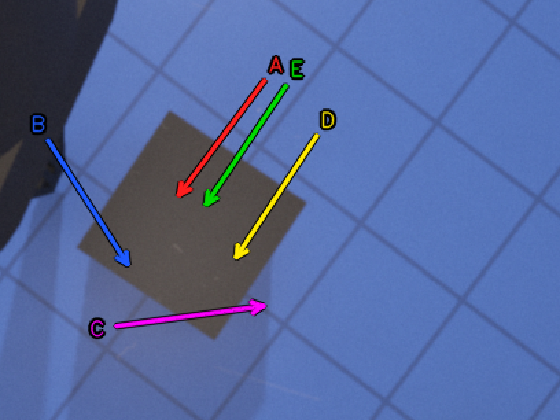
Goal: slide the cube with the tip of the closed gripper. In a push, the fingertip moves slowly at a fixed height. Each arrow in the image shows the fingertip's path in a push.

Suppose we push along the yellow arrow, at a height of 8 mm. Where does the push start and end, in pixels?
From [316, 135] to [236, 257]

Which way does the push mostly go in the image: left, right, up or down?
down

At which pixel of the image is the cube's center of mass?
[186, 231]

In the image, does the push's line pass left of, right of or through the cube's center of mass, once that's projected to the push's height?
Right of it

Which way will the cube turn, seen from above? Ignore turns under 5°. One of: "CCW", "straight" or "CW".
CW
